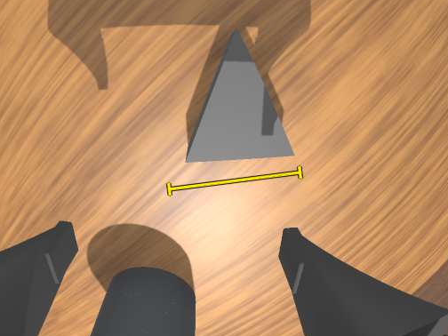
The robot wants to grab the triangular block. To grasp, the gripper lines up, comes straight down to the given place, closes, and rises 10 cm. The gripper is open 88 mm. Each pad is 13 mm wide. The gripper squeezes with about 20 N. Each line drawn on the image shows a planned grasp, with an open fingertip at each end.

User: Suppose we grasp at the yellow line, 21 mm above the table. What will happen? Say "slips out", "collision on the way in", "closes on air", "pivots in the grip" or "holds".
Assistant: closes on air
